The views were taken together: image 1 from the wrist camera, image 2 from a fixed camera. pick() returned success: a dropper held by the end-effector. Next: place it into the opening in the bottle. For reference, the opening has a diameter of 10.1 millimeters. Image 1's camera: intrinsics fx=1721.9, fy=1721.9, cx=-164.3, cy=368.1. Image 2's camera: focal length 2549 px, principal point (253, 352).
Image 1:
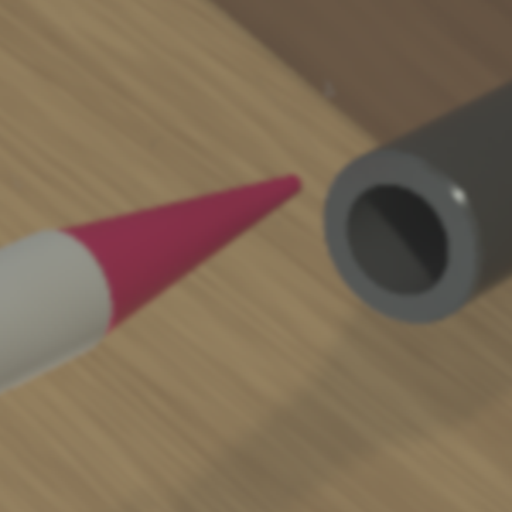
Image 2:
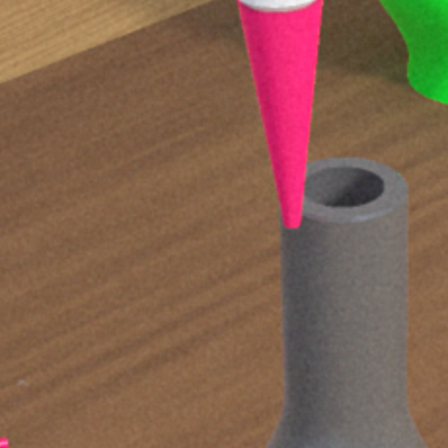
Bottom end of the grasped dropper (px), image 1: (293, 184)
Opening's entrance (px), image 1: (396, 240)
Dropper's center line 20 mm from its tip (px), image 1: (144, 253)
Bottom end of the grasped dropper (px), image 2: (291, 223)
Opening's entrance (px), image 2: (343, 186)
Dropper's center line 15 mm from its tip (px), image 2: (285, 108)
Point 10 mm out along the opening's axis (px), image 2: (342, 112)
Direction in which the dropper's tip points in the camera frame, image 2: [0.05, 0.85, 0.53]
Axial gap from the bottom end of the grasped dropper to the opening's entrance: 0.2 mm
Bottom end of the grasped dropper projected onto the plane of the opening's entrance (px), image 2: (291, 225)
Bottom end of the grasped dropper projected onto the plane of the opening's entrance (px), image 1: (294, 183)
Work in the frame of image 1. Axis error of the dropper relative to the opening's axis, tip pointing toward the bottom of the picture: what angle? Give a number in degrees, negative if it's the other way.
1
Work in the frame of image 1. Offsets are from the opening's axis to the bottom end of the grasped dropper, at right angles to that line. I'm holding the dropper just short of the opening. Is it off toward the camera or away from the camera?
It's off away from the camera.
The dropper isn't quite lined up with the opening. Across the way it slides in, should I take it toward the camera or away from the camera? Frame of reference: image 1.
toward
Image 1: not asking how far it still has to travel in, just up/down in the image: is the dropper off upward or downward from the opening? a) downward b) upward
b
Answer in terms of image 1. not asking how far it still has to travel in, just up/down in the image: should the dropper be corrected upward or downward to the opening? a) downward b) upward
a
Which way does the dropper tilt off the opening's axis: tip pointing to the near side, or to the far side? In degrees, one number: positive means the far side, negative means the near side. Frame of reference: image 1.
1
